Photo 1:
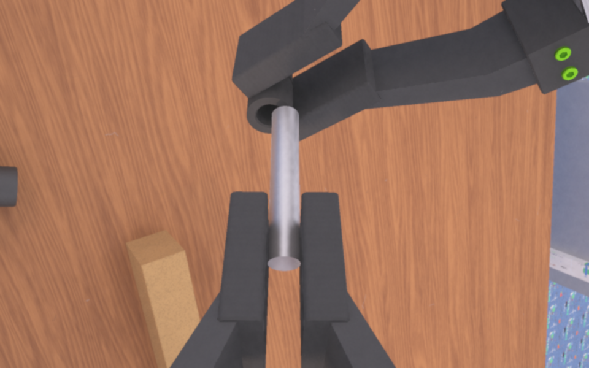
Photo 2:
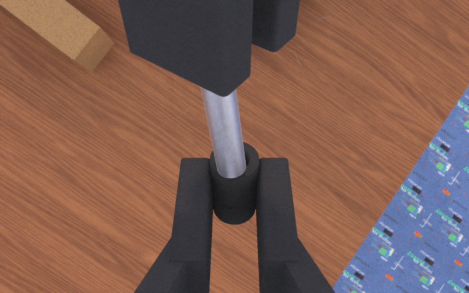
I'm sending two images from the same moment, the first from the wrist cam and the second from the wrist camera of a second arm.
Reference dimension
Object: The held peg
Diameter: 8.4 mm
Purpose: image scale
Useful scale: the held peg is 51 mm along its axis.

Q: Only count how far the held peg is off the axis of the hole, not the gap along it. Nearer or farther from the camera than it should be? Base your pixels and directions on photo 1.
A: nearer

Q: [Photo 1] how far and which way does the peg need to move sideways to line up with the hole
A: 4.9 mm left

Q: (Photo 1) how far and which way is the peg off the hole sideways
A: 4.9 mm right

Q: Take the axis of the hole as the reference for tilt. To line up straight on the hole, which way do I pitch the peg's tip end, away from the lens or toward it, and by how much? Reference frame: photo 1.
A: Away from the lens, 7.8°
